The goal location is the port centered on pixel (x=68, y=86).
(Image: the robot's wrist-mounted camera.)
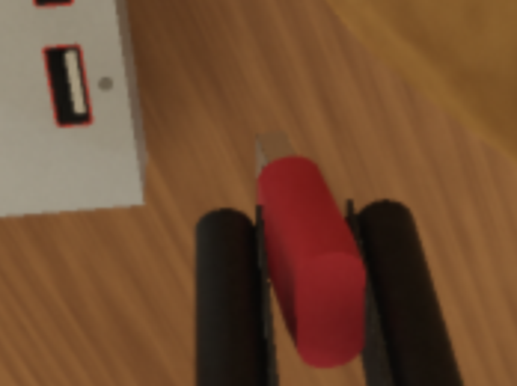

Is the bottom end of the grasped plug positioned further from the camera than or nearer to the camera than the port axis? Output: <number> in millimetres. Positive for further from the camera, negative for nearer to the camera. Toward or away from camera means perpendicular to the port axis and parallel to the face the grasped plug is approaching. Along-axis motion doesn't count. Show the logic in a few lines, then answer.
Tip at (272, 168), port at (68, 86)
Gap along the axis ≈ 2.5 mm
Pushed straight in, it lands at (270, 159)
Its miss has a component of 66.9 px further from the camera
Scale that way ≈ 6.08 px/mm
Offset = 66.9 / 6.08 = 11.0 mm
Answer: +11.0
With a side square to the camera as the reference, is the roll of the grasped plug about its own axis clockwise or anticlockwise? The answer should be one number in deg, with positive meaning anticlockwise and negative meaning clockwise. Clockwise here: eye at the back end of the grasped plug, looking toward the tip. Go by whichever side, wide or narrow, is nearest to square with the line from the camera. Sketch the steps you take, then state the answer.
Across its tip, its midline runs from (256, 170) to (287, 166)
Square to the camera, that would run from (257, 174) to (286, 162)
So it's rolled about 18° clockwise
Answer: -18
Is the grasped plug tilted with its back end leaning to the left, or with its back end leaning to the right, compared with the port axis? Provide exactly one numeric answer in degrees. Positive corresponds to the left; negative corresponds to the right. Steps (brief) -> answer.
Tip at (272, 168)
30 mm back along its center line: (320, 287)
If it were straight, that would be at (287, 306)
The difference has a component of 31.5 px to the right
At about 8.37 px/mm, that's 31.5 / 8.37 = 3.8 mm
Its back end leans asin(3.8 / 30) = 7° that way, so its tip points to the left
Answer: -7
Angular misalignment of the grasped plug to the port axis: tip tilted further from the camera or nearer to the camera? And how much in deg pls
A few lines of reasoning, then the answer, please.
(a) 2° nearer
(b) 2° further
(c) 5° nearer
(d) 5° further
Tip at (272, 168)
30 mm back along its center line: (320, 287)
If it were straight, that would be at (287, 306)
The difference has a component of 17.4 px nearer to the camera
At about 6.63 px/mm, that's 17.4 / 6.63 = 2.6 mm
Its back end leans asin(2.6 / 30) = 5° that way, so its tip points further from the camera
Answer: d
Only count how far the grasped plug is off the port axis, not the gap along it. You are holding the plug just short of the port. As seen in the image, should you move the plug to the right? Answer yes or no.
No
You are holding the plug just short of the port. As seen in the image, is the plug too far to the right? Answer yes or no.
Yes
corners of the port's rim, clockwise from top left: (44, 48), (79, 45), (91, 123), (58, 125)
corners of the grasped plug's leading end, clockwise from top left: (254, 133), (286, 129), (288, 203), (258, 207)
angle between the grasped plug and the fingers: 9°
